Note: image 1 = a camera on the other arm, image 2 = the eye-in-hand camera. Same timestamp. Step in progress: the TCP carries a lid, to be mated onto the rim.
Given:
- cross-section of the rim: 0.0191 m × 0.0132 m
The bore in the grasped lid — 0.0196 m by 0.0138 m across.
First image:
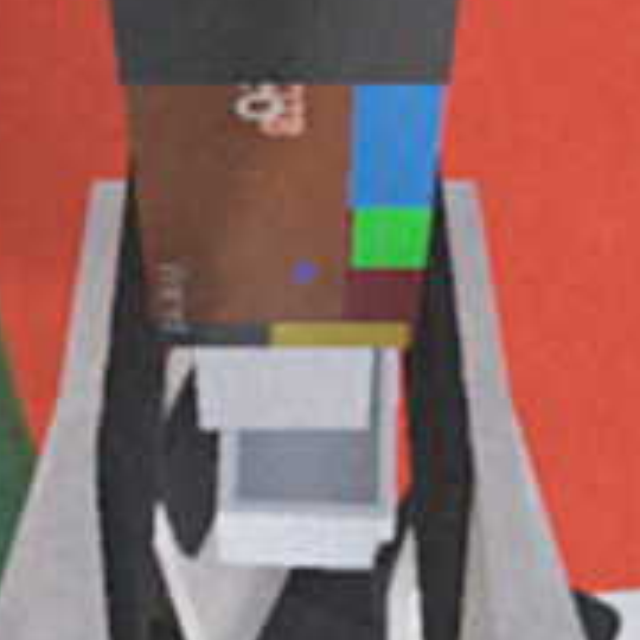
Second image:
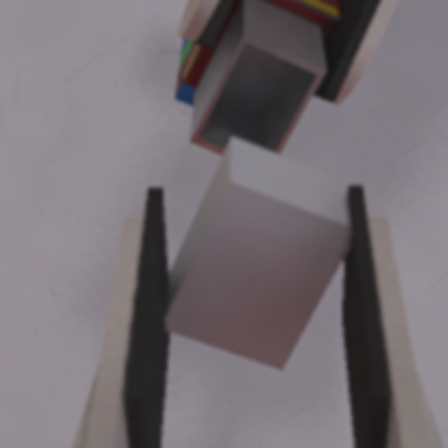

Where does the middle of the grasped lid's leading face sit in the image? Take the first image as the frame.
[309, 407]
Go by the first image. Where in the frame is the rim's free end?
[284, 323]
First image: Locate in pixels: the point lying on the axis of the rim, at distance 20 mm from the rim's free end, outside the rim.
[284, 427]
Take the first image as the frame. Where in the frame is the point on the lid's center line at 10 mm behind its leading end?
[308, 451]
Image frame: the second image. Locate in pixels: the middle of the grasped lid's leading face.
[256, 229]
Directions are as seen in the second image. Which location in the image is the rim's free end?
[256, 106]
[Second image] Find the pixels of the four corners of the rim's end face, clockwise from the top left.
[244, 33], [326, 70], [268, 176], [189, 142]
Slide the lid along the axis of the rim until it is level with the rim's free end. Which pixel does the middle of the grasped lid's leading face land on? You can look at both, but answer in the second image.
[256, 141]
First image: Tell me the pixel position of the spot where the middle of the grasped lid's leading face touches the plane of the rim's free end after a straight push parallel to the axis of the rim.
[312, 269]
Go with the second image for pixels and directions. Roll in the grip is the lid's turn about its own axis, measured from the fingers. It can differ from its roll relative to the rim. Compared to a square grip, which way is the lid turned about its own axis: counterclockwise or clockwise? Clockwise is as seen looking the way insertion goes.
Clockwise
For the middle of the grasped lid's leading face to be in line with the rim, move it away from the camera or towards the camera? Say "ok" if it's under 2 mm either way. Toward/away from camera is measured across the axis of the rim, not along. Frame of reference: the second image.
Towards
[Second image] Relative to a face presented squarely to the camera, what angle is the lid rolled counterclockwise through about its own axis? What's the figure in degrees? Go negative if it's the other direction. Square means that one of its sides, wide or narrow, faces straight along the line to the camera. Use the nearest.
-24
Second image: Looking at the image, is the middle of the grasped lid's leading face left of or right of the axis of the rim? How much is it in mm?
Left, 0.2 mm
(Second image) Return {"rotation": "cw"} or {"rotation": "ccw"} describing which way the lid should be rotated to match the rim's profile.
{"rotation": "cw"}
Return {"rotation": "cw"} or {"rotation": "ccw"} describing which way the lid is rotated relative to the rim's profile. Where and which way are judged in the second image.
{"rotation": "ccw"}
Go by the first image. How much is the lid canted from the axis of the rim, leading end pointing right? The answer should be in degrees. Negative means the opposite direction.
0
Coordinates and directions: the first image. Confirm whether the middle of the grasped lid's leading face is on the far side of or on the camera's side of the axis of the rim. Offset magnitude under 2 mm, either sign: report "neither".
Far side
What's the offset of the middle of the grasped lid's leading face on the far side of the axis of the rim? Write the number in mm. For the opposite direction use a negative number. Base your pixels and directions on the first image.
+5.2
